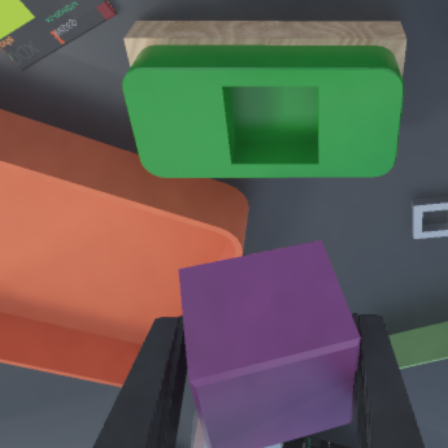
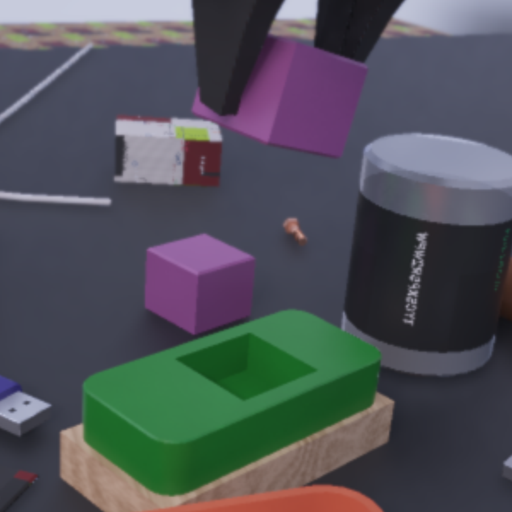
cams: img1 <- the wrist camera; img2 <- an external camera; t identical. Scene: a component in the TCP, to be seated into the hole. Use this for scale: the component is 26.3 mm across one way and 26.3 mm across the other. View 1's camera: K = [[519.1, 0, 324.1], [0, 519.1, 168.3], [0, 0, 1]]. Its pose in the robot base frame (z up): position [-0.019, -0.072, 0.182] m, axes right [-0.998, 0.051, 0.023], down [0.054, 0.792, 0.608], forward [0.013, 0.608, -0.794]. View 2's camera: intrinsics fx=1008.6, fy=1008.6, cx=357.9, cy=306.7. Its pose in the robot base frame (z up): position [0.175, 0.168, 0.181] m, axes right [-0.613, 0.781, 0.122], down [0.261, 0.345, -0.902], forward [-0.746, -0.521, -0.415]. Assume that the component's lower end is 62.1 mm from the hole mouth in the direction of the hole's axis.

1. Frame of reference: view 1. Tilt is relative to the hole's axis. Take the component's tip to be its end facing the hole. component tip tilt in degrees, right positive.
-15
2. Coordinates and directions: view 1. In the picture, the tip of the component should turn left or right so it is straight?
right
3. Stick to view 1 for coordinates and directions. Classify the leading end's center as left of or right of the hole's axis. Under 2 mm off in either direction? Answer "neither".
neither
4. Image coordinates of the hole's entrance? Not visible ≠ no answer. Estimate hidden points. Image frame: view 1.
(273, 127)
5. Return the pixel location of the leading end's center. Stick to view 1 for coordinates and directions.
(256, 296)
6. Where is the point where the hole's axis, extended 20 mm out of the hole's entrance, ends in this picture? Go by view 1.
(268, 168)
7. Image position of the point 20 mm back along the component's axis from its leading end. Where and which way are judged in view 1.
(277, 388)
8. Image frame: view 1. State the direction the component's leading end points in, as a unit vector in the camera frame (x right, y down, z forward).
[-0.28, -0.60, 0.75]
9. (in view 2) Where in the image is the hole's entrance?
(247, 364)
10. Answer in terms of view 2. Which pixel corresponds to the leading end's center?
(266, 137)
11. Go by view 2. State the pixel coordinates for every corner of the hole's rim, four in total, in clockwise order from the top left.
(174, 358), (250, 332), (318, 370), (243, 401)
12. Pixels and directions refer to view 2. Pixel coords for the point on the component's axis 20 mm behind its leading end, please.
(290, 55)
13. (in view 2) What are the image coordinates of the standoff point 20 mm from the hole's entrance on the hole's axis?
(252, 296)
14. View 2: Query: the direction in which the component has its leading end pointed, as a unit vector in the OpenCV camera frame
[-0.30, 0.93, 0.22]
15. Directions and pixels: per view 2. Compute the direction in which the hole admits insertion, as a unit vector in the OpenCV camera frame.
[-0.12, 0.90, 0.41]
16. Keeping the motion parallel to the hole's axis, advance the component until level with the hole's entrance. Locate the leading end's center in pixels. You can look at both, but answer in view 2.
(246, 364)
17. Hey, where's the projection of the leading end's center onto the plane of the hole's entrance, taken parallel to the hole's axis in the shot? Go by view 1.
(273, 127)
